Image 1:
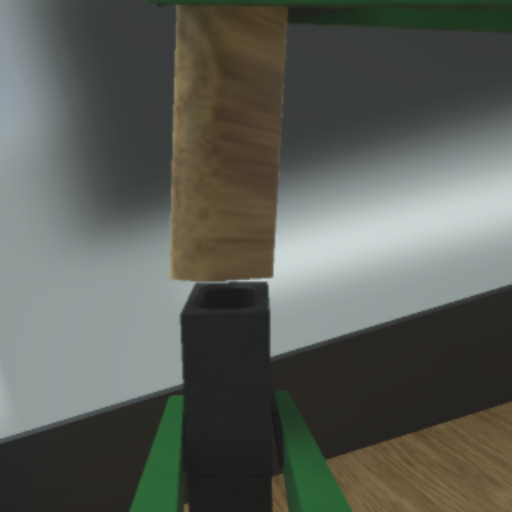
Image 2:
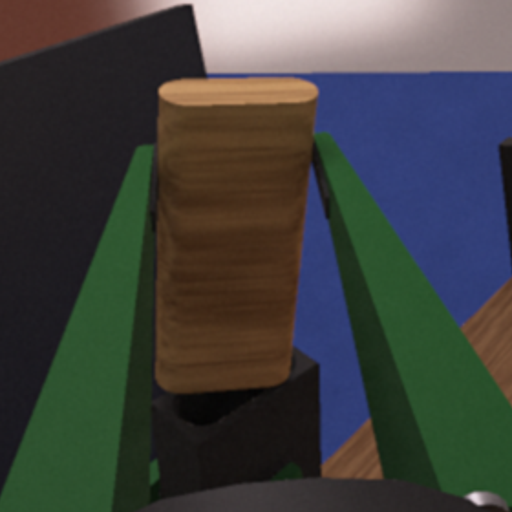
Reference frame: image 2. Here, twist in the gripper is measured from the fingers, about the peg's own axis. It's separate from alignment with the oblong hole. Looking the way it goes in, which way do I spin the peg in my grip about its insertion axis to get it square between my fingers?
Clockwise
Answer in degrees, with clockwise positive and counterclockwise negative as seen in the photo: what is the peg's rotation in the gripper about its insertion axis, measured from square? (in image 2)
-7°
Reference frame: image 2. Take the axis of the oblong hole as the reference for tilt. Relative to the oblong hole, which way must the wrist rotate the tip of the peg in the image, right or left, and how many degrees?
Right, 6 degrees
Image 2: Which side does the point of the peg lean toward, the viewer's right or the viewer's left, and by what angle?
The viewer's left, 6°
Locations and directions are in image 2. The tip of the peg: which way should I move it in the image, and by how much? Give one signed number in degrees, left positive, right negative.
-6°
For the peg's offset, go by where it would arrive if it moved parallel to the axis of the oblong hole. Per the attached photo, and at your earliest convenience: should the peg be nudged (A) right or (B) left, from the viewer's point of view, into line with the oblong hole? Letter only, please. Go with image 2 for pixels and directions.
A
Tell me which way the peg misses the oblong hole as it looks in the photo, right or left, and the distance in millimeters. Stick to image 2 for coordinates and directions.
Left, 2.7 millimeters
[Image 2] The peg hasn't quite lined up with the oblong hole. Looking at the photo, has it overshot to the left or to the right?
It has overshot to the left.
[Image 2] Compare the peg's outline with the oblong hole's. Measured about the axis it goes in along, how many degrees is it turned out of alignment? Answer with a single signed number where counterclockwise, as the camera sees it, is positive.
-31 degrees
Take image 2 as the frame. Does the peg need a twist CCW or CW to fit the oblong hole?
It needs a 31° twist CCW.
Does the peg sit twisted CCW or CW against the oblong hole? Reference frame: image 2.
It sits twisted 31° CW.
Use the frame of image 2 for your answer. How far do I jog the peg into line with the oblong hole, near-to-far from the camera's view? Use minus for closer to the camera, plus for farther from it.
+1.0 mm
